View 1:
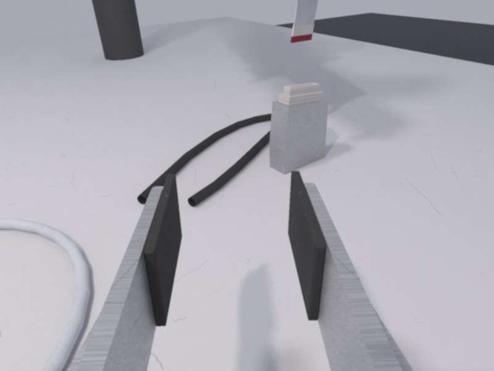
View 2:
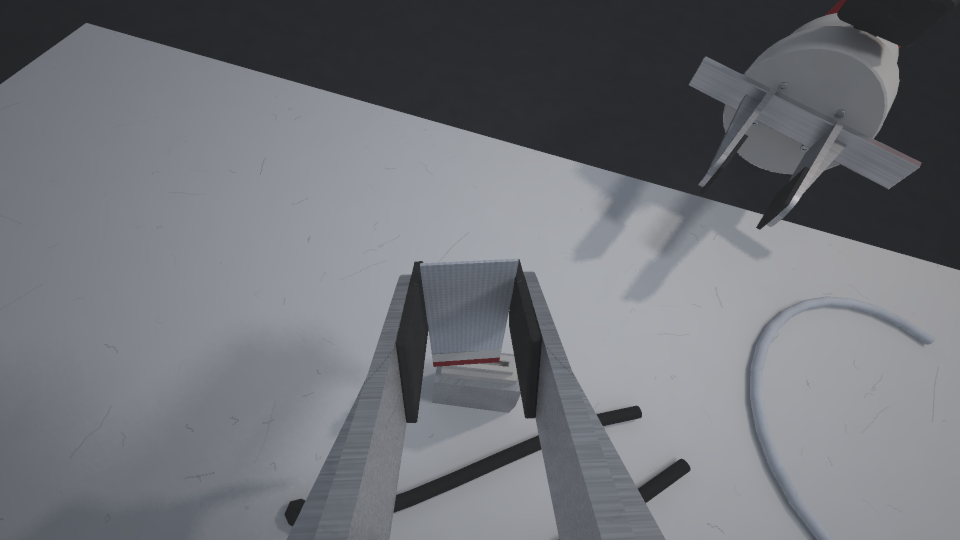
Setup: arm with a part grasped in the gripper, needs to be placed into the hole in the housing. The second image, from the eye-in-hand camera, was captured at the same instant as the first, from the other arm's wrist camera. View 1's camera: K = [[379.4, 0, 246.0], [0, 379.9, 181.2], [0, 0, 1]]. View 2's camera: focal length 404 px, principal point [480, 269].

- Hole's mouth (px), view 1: [302, 85]
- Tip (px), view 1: [301, 41]
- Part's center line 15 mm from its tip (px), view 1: [305, 16]
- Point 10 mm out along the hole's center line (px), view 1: [304, 69]
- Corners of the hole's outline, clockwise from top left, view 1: [288, 86], [313, 83], [315, 83], [290, 87]
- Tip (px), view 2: [466, 362]
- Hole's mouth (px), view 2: [480, 361]
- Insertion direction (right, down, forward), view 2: [-0.02, 0.50, 0.87]
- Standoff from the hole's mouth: 26 mm
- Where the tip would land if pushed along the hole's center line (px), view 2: [467, 382]
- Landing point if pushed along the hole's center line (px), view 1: [297, 82]
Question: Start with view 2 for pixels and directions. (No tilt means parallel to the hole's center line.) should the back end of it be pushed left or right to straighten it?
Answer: left
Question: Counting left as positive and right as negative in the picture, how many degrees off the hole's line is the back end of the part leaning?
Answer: -2°
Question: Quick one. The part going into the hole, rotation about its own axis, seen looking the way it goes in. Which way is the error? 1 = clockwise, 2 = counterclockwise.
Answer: 2
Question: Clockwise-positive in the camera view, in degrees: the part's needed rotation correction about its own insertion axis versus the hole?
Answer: 11°
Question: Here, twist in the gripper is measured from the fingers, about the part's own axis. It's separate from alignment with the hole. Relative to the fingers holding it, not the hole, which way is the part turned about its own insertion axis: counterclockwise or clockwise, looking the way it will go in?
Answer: Counterclockwise
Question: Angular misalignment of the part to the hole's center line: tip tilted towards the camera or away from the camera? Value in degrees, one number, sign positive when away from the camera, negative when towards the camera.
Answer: -6
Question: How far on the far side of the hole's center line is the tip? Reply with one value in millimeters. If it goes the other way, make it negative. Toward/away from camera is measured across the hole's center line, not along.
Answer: -9
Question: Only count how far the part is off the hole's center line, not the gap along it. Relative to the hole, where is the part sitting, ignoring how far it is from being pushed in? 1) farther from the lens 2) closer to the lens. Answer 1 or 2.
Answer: 2
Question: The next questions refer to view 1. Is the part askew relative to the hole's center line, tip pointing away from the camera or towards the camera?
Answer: Away
